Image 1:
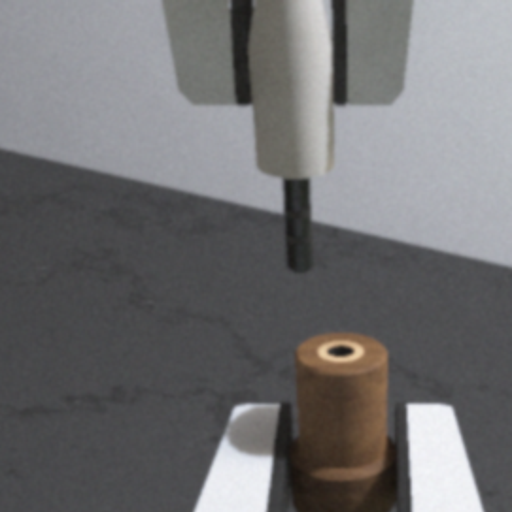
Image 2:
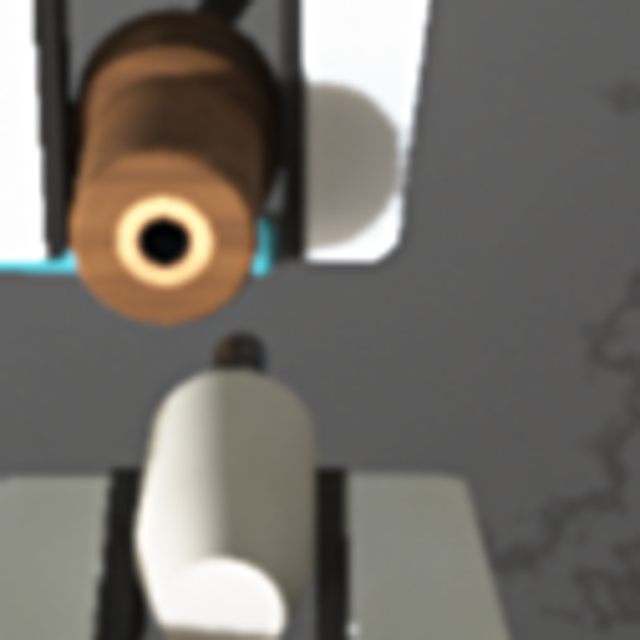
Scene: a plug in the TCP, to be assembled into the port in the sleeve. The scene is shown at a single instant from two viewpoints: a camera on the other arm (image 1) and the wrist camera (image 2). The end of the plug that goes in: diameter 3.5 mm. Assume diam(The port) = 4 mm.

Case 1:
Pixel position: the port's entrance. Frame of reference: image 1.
x=340, y=351

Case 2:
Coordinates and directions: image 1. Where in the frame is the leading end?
x=300, y=269

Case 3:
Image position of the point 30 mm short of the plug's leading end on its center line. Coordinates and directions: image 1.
x=289, y=24

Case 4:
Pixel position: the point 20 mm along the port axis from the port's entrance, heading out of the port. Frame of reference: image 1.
x=337, y=206

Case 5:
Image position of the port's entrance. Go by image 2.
x=164, y=241

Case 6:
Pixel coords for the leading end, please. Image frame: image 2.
x=240, y=354

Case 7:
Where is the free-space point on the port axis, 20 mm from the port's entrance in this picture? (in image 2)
x=148, y=378

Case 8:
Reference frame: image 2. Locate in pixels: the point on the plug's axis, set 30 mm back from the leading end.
x=224, y=571

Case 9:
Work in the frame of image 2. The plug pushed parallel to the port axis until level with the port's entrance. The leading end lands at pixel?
x=244, y=284

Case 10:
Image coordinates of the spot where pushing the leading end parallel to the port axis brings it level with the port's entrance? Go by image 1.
x=303, y=341

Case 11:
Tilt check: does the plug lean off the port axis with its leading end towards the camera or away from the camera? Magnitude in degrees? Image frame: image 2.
away, 4°

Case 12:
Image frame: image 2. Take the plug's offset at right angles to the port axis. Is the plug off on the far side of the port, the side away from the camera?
Yes

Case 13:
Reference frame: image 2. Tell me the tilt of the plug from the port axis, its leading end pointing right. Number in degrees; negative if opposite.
1

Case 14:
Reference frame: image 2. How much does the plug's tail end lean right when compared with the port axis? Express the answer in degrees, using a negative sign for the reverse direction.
-1
